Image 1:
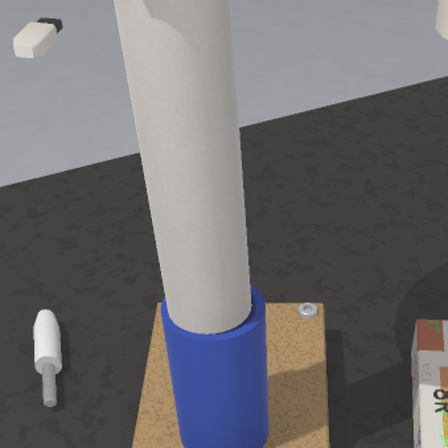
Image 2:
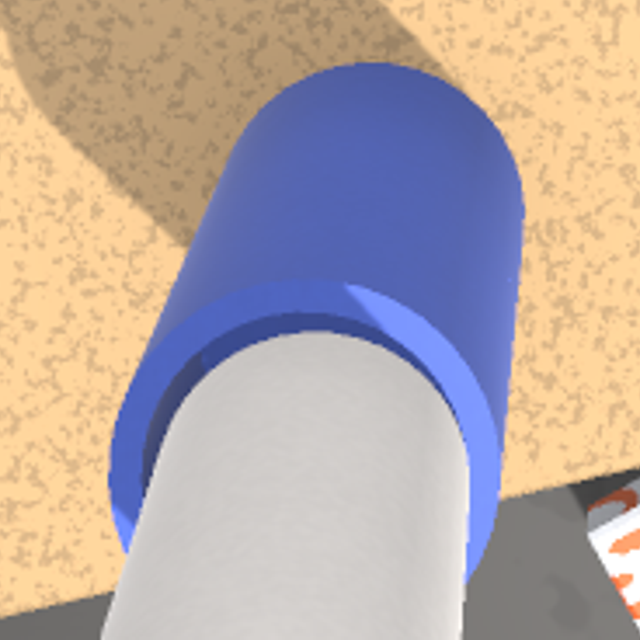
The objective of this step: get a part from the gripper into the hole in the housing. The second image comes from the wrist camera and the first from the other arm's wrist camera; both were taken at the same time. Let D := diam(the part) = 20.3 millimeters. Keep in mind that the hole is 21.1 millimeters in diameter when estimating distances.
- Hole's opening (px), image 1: [213, 306]
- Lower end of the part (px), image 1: [209, 306]
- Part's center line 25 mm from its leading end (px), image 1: [198, 215]
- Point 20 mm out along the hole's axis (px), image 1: [206, 234]
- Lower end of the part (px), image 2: [313, 487]
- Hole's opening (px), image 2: [304, 474]
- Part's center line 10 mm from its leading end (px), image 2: [297, 570]
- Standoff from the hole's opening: 0 mm
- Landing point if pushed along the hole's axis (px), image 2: [314, 484]
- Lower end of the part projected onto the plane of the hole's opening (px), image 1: [209, 307]

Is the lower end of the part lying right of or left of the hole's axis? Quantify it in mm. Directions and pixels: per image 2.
Right, 1 mm

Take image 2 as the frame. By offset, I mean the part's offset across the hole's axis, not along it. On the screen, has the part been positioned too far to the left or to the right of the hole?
It has been positioned too far to the right.

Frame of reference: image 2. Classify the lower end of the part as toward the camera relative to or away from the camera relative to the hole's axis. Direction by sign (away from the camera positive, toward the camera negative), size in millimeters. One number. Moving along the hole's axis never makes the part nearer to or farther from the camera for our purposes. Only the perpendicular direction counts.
0

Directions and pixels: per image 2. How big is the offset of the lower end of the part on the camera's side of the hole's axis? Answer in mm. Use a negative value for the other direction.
0

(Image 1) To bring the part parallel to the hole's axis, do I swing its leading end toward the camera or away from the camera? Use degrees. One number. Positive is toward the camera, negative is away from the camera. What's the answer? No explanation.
1
